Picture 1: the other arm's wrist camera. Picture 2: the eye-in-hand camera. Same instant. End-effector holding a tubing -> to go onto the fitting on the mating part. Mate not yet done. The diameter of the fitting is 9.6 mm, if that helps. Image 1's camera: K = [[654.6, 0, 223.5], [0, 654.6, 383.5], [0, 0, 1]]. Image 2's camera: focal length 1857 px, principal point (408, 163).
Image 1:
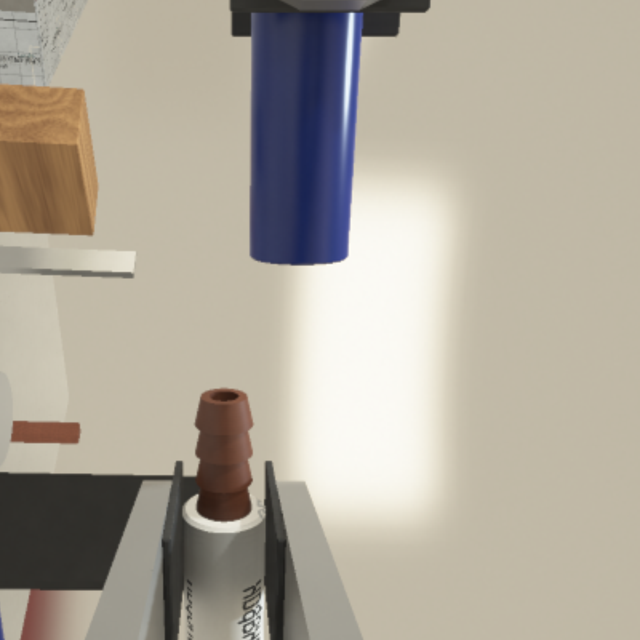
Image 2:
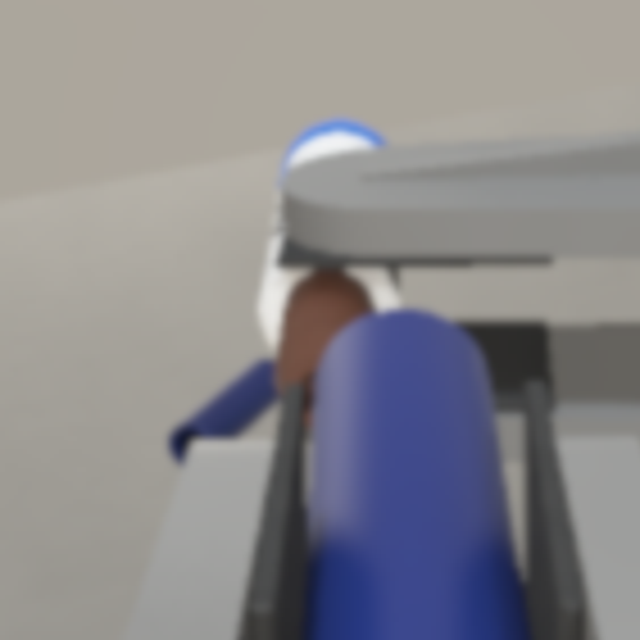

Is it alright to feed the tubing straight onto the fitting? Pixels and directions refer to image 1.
No. Shift the tubing 10.7 mm left and 6.8 mm away from the camera. Then guide it straight on.
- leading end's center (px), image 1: (298, 257)
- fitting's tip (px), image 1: (224, 396)
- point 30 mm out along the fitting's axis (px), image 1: (224, 202)
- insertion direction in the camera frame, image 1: [0.00, 0.95, 0.33]
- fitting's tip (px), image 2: (323, 393)
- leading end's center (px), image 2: (402, 387)
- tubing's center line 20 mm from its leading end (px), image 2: (409, 507)
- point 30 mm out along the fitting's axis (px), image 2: (310, 552)
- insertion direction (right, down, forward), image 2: [-0.01, -0.29, 0.96]
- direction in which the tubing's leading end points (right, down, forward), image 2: [-0.03, -0.29, 0.96]
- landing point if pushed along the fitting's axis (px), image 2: (399, 284)
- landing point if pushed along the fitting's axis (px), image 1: (292, 412)
